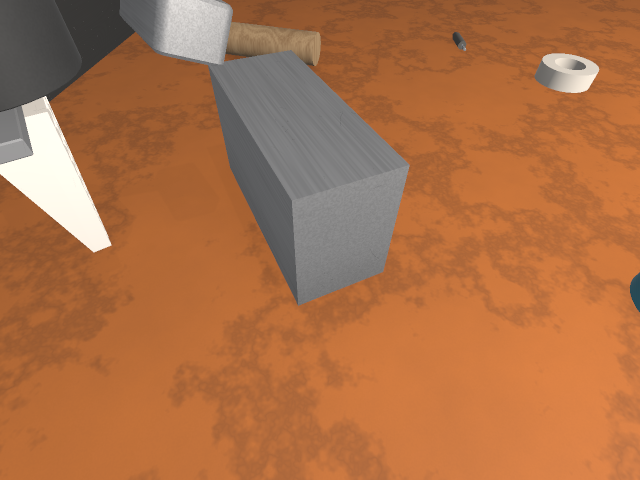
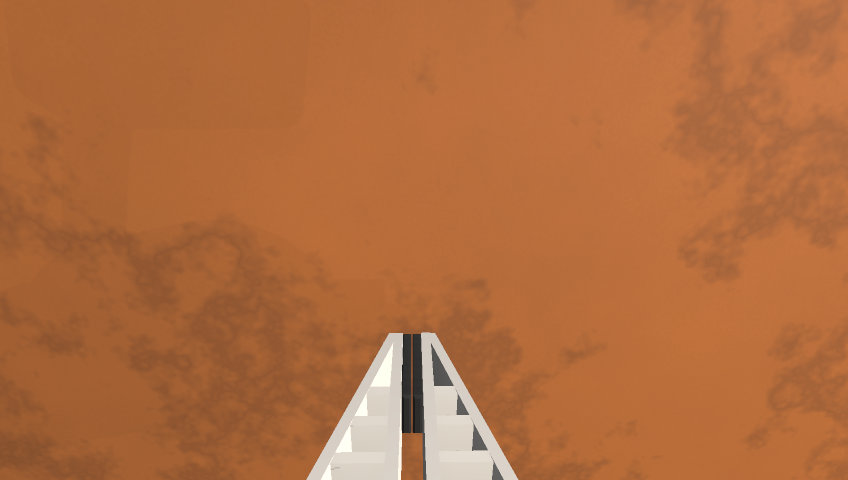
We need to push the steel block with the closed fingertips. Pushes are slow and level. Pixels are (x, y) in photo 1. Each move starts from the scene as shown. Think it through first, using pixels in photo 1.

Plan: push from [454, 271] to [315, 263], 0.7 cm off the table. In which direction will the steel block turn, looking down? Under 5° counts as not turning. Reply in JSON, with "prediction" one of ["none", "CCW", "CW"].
Center of mass: [294, 166]
Looking along the push, its line passes 5.0 cm left of the center of mass.
Pushing on the left turns it clockwise.
Answer: {"prediction": "CW"}

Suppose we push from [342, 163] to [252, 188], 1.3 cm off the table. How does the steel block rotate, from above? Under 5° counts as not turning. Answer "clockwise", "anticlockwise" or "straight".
Center of mass: [294, 166]
Looking along the push, its line passes 2.5 cm right of the center of mass.
Pushing on the right turns it counterclockwise.
Answer: anticlockwise

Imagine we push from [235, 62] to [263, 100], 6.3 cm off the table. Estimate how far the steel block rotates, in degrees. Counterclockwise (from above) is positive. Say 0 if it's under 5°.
Center of mass: [294, 166]
The line of the push goes through the center of mass.
That leaves almost no lever to turn it.
Answer: 0

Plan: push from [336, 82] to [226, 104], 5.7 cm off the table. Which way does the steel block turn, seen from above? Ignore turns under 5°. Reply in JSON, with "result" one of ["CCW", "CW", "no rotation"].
Center of mass: [294, 166]
Looking along the push, its line passes 6.8 cm right of the center of mass.
Pushing on the right turns it counterclockwise.
Answer: {"result": "CCW"}

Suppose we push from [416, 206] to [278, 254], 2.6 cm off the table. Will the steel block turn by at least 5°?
Center of mass: [294, 166]
Looking along the push, its line passes 5.1 cm left of the center of mass.
Pushing on the left turns it clockwise.
Answer: Yes

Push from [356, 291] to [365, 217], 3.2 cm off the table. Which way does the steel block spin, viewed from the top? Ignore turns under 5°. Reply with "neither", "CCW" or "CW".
Center of mass: [294, 166]
Looking along the push, its line passes 5.0 cm right of the center of mass.
Pushing on the right turns it counterclockwise.
Answer: CCW
